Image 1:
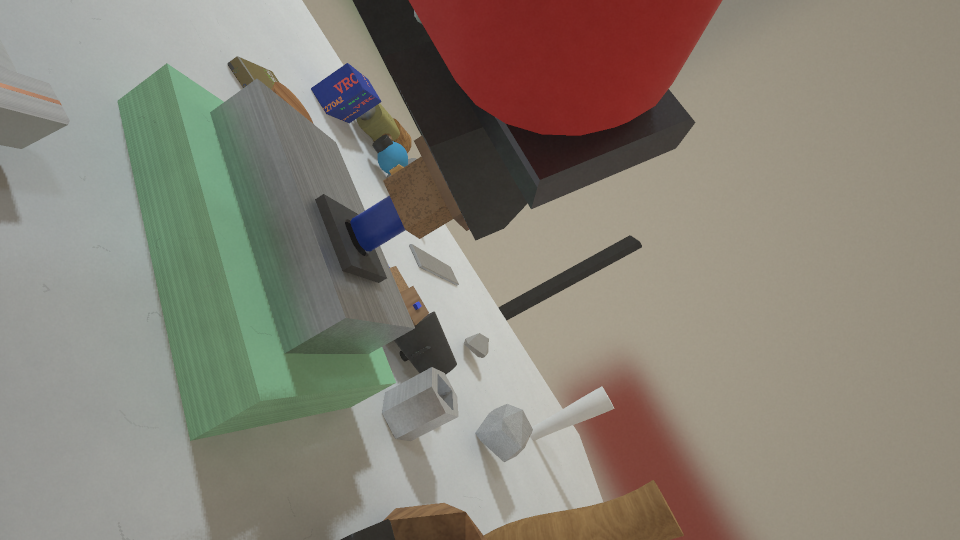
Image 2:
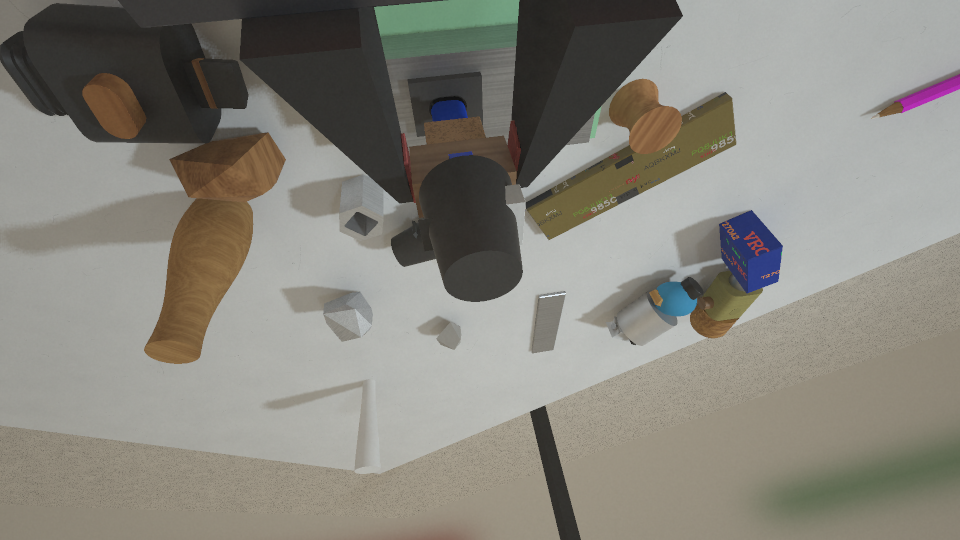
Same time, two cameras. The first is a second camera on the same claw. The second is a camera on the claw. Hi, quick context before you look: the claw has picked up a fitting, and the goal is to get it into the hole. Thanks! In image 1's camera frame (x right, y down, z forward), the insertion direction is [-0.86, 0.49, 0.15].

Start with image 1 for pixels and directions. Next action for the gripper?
It's lined up and straight, so push it straight in.
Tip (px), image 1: (360, 235)
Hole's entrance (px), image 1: (356, 237)
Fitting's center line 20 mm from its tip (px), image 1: (411, 204)
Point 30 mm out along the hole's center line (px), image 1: (434, 190)
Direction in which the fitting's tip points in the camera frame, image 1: [-0.86, 0.49, 0.15]
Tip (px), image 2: (448, 109)
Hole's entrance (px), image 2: (447, 107)
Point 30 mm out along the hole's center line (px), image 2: (457, 154)
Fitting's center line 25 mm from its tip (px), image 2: (456, 148)
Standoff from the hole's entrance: 0.001 m
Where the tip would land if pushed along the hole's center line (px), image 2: (447, 107)
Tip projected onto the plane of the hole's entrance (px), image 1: (356, 237)
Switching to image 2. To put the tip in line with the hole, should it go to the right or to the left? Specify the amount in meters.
0.000 m
